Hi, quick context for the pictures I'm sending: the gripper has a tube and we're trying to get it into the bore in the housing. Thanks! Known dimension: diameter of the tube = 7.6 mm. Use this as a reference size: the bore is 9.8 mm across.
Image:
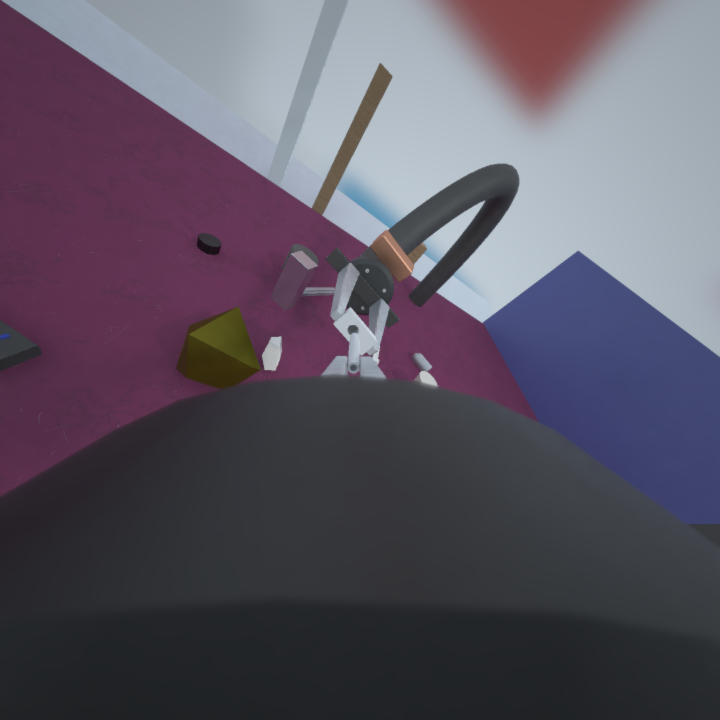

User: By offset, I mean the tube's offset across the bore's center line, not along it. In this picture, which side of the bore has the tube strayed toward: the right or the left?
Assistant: It has strayed toward the right.
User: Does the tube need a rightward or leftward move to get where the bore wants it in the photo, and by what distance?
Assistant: Leftward, 1.8 mm
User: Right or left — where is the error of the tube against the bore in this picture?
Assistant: Right
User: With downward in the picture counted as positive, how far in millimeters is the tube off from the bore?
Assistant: +3.2 mm
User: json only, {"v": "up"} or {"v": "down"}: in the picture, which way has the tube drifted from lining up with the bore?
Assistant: {"v": "down"}
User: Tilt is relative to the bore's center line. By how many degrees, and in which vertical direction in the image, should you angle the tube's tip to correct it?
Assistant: 4° down
